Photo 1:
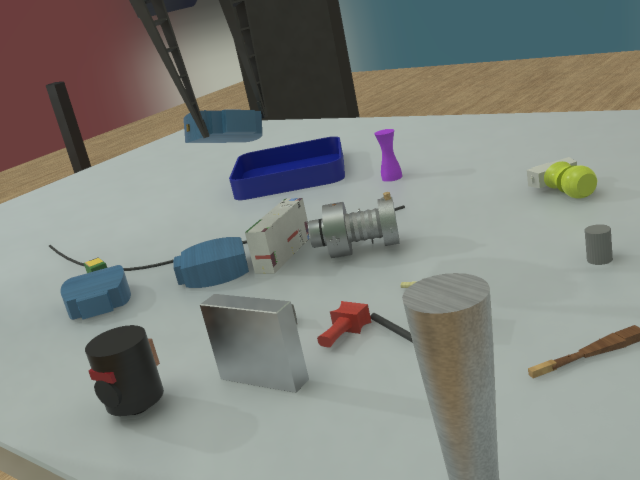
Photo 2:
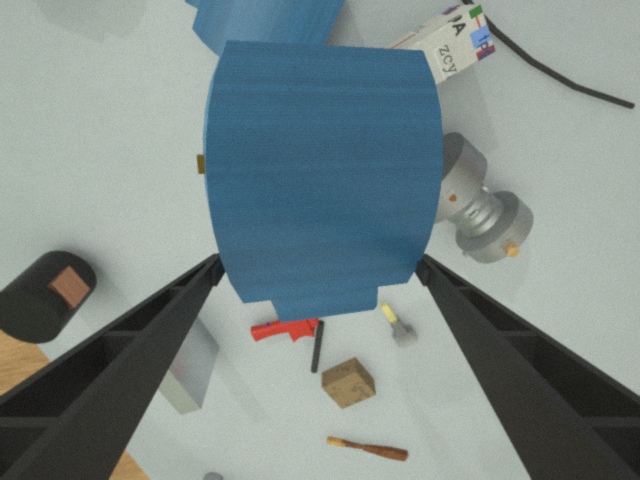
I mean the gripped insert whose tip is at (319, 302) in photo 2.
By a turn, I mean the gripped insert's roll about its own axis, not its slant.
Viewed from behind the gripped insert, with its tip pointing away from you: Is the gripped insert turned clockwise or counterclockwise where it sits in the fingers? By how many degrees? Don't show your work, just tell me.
17 degrees counterclockwise

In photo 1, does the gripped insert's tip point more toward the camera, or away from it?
Toward

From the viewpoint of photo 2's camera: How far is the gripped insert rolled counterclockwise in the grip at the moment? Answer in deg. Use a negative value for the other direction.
17
